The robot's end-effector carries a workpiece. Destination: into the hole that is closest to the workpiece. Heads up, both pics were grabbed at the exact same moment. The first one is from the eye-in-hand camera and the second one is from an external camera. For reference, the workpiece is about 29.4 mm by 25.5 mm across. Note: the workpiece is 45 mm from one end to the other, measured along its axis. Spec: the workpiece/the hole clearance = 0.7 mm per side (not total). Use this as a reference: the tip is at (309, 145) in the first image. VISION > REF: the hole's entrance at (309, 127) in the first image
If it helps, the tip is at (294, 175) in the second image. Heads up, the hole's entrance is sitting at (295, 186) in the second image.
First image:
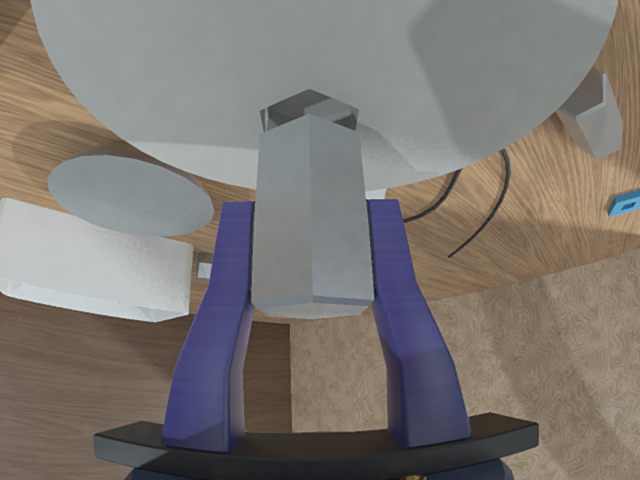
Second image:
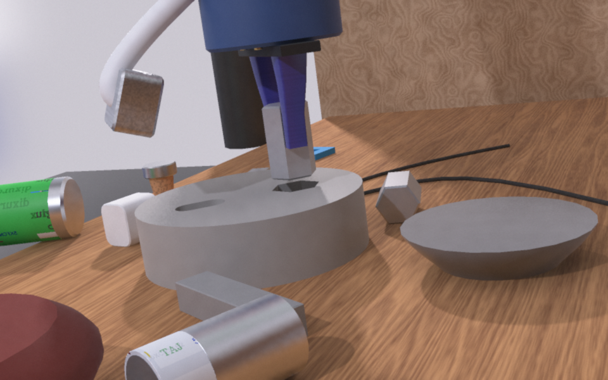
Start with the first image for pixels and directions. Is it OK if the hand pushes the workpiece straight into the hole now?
Yes. It's lined up and straight, so push it straight in.
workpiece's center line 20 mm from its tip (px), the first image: (310, 210)
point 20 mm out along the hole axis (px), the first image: (310, 187)
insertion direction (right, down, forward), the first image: [-0.03, -0.94, 0.34]
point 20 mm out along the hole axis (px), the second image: (291, 154)
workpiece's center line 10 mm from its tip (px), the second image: (292, 159)
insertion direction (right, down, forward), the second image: [0.13, 0.97, 0.22]
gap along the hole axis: 7 mm
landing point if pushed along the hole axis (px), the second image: (295, 186)
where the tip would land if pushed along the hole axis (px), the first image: (309, 127)
